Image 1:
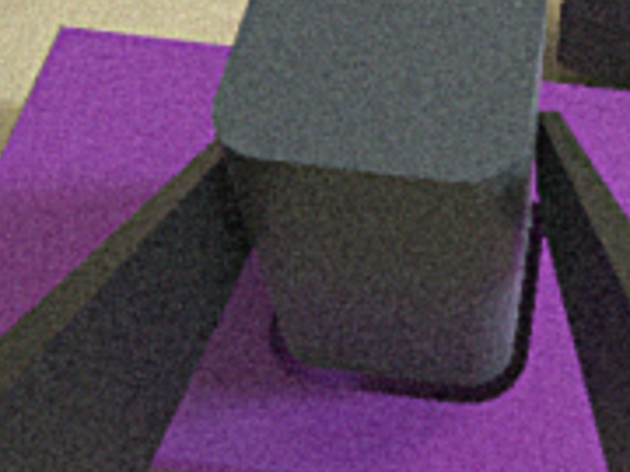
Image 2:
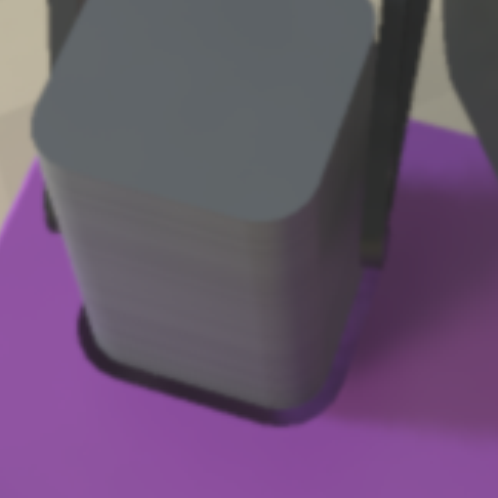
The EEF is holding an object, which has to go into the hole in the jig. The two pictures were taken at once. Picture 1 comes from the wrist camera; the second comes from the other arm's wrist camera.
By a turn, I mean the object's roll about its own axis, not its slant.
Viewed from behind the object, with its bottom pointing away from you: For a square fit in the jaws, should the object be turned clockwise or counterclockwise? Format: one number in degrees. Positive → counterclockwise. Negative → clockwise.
10
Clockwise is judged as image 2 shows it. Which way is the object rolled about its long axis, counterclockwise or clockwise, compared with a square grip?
clockwise
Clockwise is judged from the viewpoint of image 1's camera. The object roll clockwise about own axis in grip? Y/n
yes
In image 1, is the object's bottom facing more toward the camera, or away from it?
away
